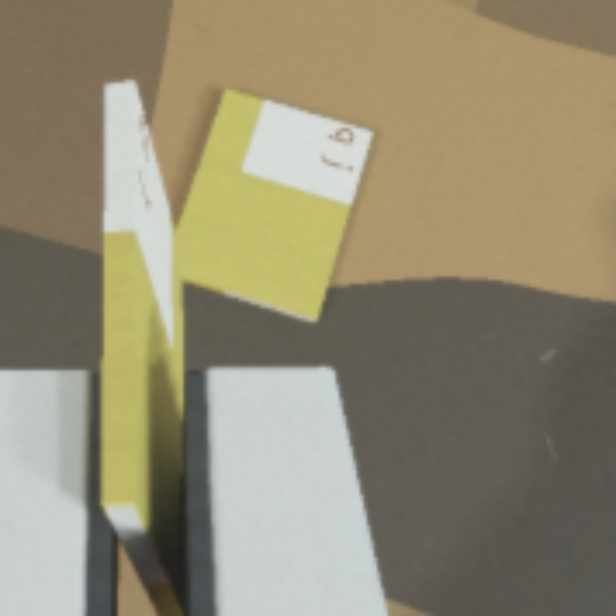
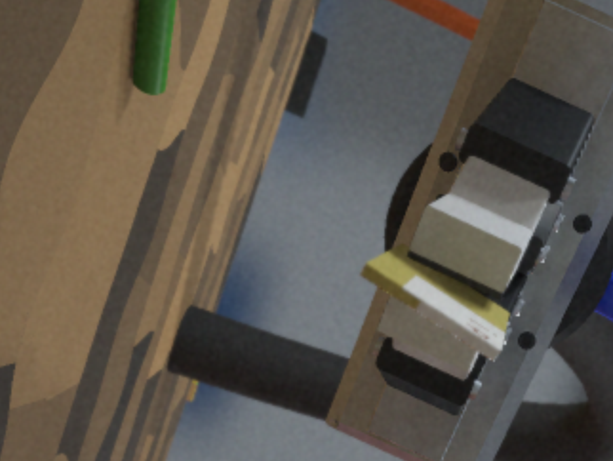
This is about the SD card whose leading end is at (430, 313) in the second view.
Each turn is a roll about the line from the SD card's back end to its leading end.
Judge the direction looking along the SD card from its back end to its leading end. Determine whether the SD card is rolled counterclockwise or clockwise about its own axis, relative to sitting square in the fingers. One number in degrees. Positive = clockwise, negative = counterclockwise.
-8.8
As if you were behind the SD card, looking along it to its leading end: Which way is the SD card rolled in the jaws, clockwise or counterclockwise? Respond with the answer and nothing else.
counterclockwise
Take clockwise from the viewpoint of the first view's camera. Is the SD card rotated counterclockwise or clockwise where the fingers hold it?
counterclockwise
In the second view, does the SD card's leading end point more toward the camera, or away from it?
toward
